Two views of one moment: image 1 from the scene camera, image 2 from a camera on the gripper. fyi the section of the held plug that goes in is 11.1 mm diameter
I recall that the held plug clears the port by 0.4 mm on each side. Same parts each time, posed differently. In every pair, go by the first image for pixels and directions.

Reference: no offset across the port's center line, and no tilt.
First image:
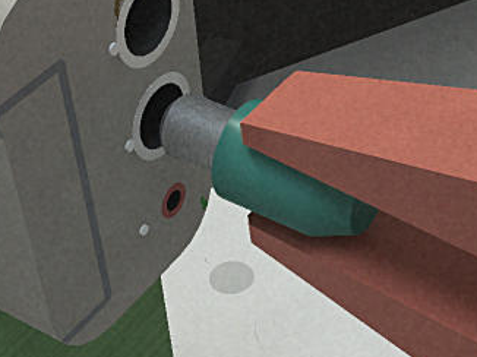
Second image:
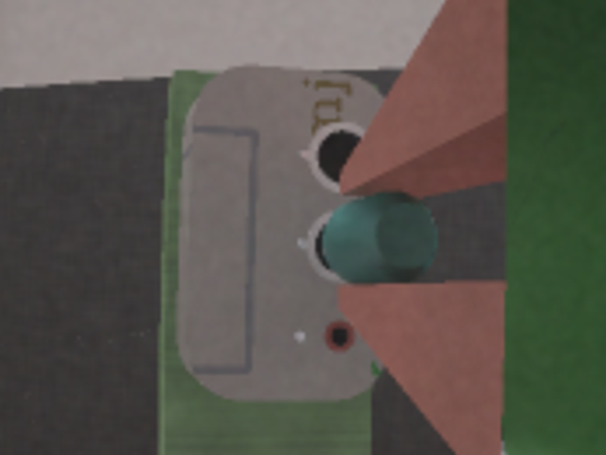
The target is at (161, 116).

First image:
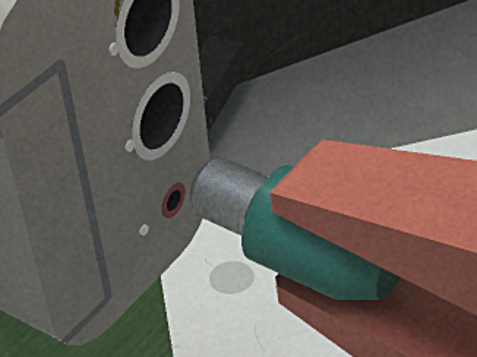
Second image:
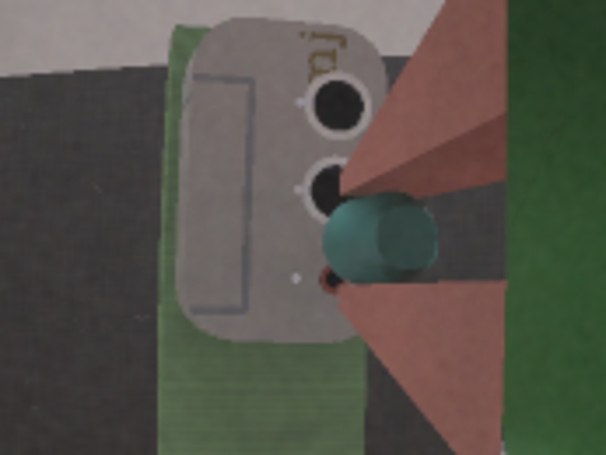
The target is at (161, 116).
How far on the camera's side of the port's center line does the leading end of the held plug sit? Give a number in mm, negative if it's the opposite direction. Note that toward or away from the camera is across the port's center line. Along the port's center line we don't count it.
-9
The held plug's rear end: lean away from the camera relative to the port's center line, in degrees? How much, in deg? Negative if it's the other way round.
1
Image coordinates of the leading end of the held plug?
(203, 183)
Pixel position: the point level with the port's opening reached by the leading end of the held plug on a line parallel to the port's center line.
(169, 168)
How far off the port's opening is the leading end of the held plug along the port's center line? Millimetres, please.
7 mm

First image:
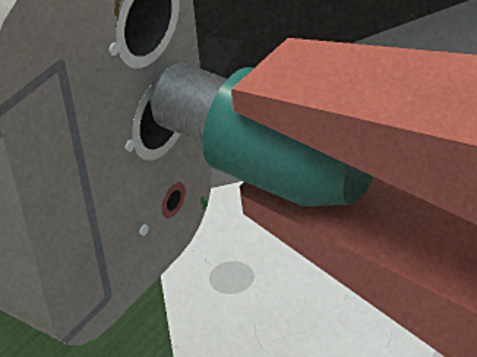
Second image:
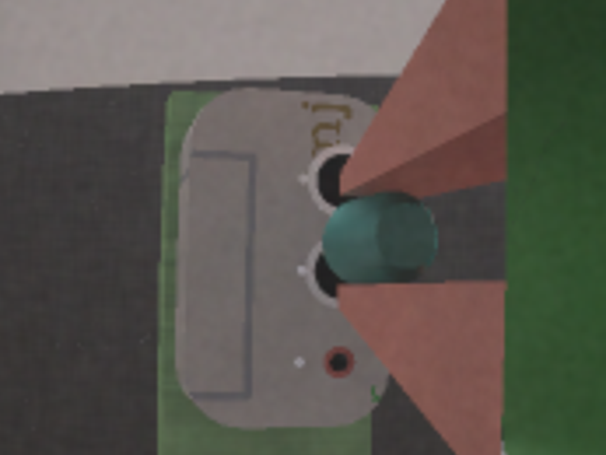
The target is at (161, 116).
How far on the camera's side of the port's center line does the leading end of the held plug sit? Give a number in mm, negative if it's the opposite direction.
4
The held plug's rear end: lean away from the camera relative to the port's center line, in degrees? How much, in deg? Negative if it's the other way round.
0
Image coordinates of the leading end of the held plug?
(164, 91)
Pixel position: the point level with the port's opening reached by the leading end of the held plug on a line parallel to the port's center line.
(160, 89)
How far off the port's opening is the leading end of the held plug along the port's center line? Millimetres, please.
1 mm

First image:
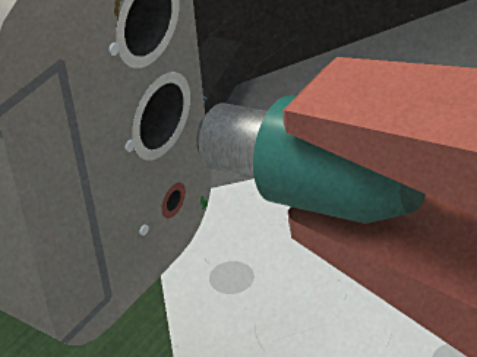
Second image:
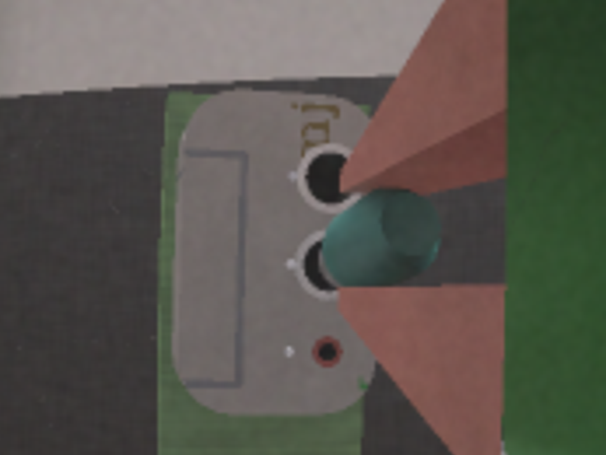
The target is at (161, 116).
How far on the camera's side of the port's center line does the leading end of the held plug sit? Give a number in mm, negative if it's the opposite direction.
0
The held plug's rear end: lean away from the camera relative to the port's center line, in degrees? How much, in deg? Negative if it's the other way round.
-4
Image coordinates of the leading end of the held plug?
(210, 134)
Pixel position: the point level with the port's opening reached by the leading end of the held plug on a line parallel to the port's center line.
(162, 115)
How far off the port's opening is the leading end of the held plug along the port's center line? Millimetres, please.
10 mm

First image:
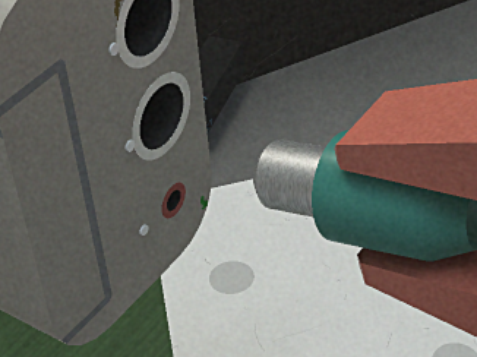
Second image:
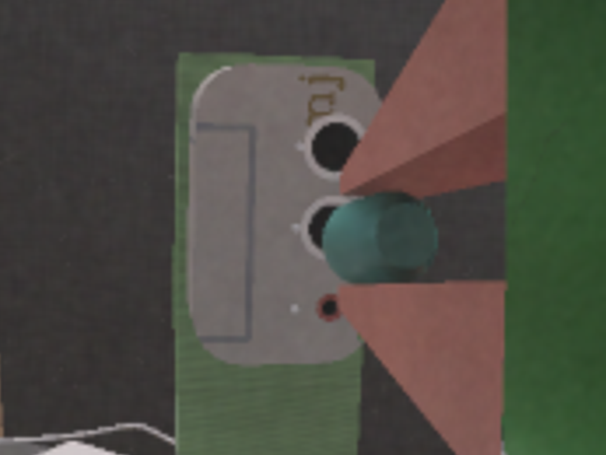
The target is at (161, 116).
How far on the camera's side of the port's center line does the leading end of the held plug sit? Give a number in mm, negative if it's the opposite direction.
2
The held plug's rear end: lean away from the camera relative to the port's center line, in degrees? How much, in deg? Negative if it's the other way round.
-8
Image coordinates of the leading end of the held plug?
(267, 172)
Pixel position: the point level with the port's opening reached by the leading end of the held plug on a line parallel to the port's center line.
(152, 125)
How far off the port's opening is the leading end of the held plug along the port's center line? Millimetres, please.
23 mm

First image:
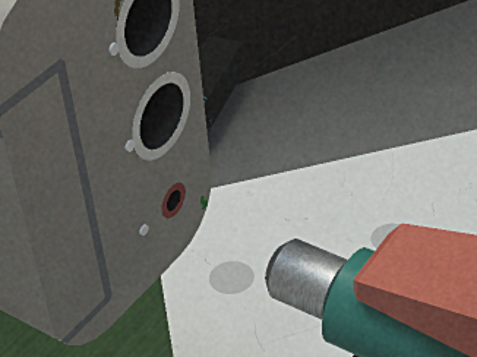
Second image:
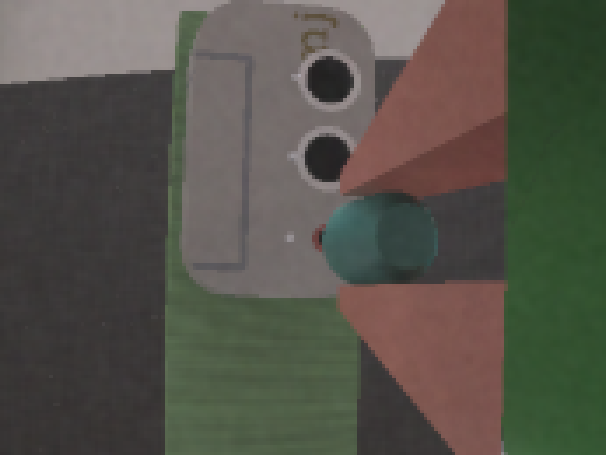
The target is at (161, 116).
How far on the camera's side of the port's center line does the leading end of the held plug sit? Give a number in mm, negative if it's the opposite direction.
-16
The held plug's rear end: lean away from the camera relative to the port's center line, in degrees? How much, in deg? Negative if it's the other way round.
2
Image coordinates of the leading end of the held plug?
(277, 265)
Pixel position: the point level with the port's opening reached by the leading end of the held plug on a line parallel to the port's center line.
(170, 217)
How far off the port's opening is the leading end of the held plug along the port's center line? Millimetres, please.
23 mm
